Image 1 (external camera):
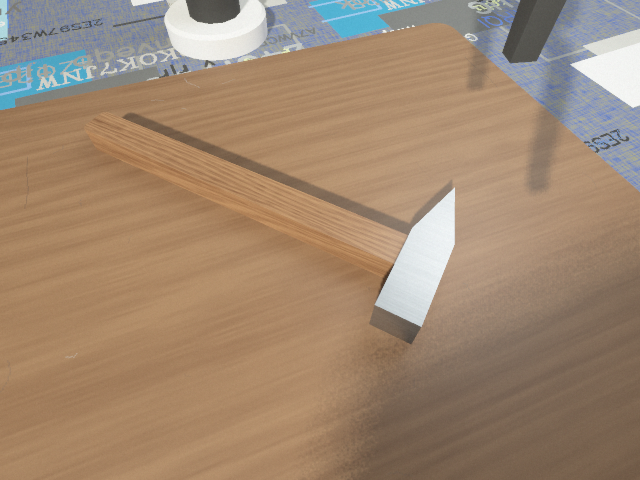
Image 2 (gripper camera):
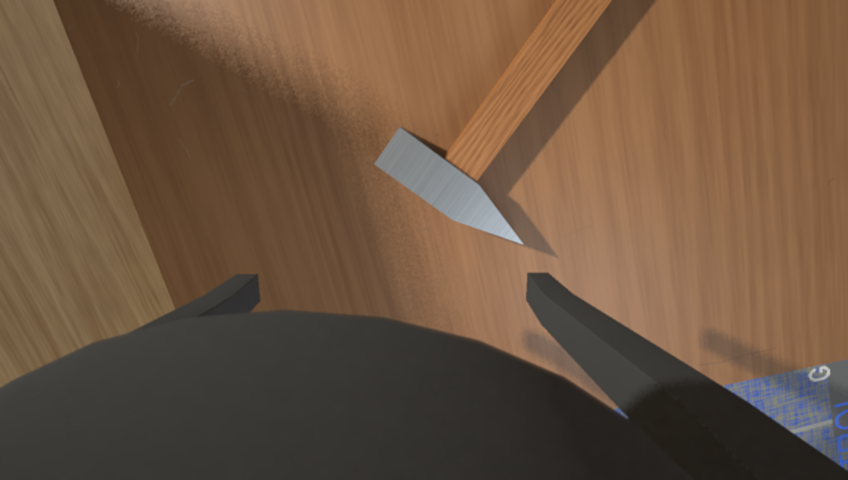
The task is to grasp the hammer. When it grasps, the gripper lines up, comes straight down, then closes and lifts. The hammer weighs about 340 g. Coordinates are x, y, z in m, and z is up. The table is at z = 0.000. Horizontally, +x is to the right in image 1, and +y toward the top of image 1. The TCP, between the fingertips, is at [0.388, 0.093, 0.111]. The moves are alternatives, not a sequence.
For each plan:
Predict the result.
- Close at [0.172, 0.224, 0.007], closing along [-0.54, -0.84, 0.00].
It swings in the fingers, since they grip too far from its center of mass.
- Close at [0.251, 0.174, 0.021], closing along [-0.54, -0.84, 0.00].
The fingers miss it, and close on air.
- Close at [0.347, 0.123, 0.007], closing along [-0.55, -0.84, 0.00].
It's held firmly, and lifts cleanly.
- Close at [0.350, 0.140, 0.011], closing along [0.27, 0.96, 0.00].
A finger hits the hammer on the way in.
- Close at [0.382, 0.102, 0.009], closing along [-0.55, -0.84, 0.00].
The fingers miss it, and close on air.
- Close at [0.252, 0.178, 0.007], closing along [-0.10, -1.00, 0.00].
It swings in the fingers, since they grip too far from its center of mass.
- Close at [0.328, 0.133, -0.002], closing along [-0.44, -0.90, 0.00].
A finger hits the table on the way in.
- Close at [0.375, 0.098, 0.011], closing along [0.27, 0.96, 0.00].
A finger hits the hammer on the way in.
